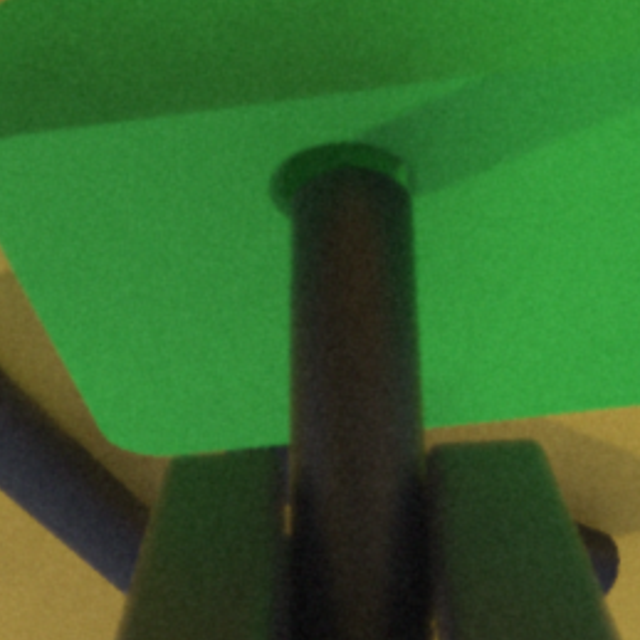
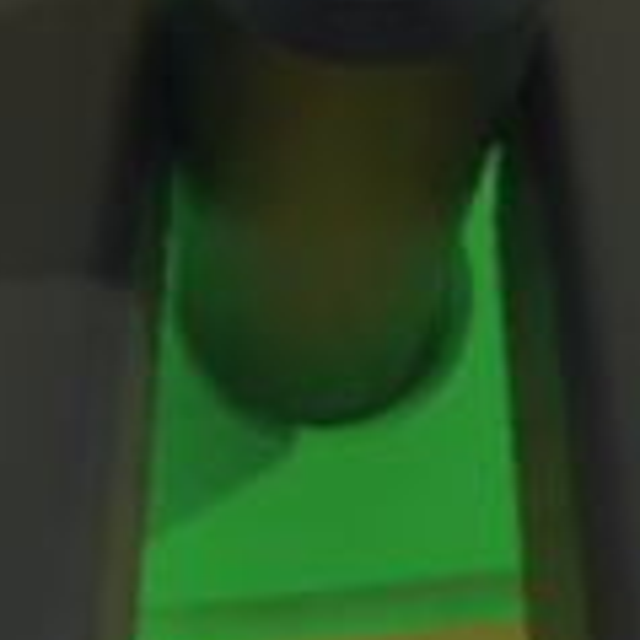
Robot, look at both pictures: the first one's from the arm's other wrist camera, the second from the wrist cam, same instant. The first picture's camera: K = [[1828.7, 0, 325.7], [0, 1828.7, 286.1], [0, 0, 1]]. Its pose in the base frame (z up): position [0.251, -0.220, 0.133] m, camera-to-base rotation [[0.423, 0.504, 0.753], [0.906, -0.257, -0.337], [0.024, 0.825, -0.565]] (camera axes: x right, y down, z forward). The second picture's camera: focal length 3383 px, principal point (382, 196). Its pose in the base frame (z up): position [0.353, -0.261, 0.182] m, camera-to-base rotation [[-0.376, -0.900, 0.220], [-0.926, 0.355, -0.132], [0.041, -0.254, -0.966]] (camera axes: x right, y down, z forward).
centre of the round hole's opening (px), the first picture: (342, 188)
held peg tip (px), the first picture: (351, 195)
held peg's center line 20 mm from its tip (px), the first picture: (355, 358)
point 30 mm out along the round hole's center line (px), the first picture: (351, 445)
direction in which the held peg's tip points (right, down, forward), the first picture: [-0.01, -0.80, 0.60]
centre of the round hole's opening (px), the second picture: (321, 292)
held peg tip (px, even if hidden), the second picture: (303, 297)
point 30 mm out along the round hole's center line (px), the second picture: (338, 125)
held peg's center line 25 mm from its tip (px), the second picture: (320, 186)
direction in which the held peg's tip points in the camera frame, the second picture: [-0.05, 0.21, 0.98]
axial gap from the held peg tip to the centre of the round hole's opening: 1.4 mm
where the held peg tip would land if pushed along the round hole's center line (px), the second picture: (302, 303)
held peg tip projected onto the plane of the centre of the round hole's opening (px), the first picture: (351, 184)
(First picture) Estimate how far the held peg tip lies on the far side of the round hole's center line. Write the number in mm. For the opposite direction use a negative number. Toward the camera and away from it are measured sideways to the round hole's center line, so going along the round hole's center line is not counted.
-0.6
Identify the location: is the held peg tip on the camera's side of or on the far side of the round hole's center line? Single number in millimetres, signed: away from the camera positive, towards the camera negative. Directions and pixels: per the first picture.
-0.6
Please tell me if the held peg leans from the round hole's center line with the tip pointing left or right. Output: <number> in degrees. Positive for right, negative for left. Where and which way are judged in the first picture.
+1
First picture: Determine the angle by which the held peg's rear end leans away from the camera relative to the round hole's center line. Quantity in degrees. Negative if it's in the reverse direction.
-2
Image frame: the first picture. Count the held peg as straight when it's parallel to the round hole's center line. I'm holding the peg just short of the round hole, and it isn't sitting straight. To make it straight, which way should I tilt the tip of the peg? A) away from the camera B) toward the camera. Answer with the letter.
B
